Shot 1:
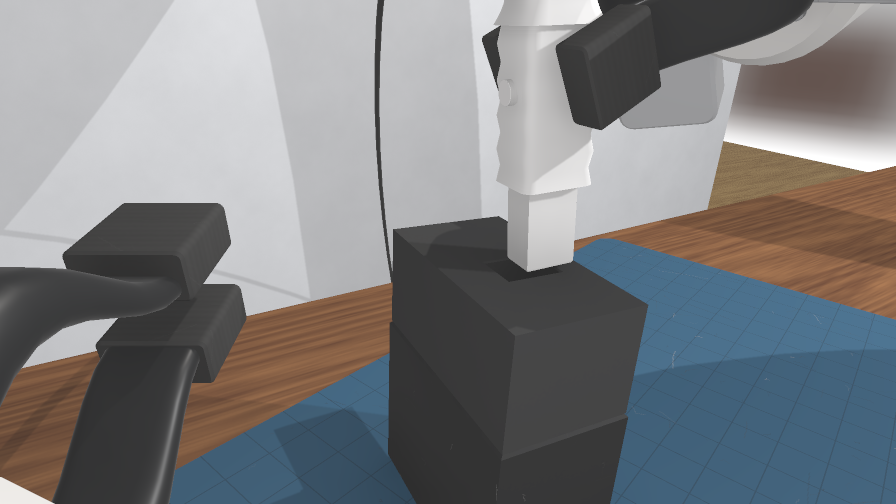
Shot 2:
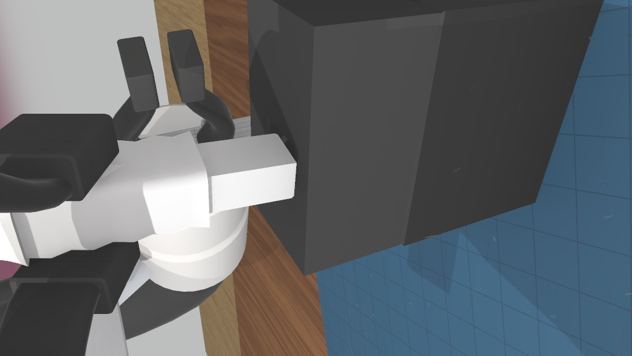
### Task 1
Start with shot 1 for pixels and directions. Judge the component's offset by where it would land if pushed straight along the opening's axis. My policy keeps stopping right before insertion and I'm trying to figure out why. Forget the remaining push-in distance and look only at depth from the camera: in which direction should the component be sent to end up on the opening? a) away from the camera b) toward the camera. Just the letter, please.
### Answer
b
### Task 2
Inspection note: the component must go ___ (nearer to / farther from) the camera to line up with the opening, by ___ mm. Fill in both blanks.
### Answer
Nearer to, 3.4 mm
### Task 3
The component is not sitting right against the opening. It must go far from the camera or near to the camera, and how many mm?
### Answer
Near to the camera, by 3.4 mm.
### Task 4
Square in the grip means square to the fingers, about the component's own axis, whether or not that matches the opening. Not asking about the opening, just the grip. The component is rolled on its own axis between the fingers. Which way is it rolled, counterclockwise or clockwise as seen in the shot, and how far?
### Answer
Clockwise, 8°
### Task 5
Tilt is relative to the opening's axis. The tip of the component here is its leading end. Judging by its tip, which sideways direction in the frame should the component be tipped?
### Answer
Left
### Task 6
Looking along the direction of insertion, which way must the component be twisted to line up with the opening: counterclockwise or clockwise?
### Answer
counterclockwise
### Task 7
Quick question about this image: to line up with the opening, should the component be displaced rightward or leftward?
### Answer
It should be displaced leftward.
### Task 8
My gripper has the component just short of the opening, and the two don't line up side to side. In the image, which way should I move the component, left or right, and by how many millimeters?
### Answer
Left, 4.2 mm
